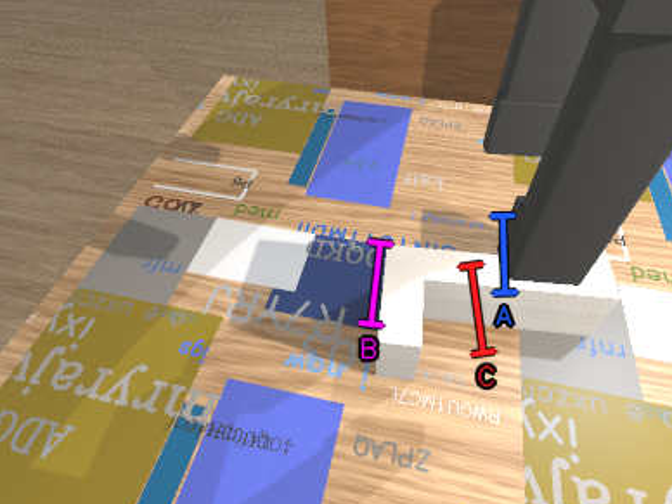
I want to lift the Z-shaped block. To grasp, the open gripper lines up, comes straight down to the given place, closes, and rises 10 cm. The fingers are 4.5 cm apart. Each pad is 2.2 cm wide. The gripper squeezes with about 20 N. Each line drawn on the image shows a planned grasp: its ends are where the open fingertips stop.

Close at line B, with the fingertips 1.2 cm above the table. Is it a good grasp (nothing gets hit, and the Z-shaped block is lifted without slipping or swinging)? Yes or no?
No
